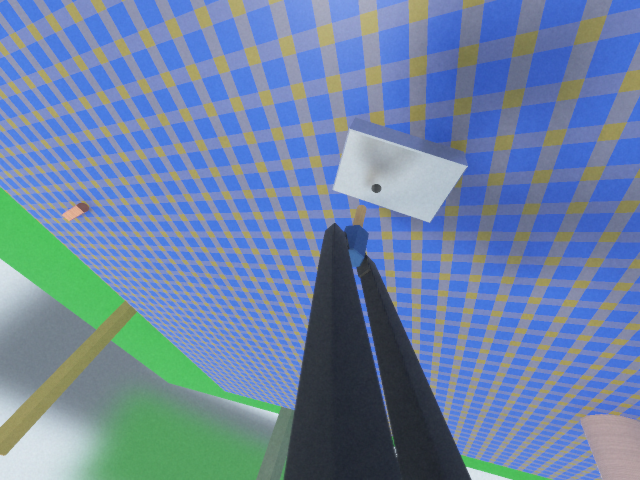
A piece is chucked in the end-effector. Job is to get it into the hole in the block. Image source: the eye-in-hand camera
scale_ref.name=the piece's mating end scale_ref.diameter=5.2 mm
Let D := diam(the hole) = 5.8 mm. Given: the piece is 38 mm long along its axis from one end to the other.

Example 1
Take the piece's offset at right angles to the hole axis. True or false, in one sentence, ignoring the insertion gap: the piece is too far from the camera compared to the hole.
True, it is too far from the camera.
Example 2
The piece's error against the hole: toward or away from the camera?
Away
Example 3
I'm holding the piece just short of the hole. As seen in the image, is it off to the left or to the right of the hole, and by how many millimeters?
To the left, 5 mm
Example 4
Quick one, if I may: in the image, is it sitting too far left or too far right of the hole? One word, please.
left
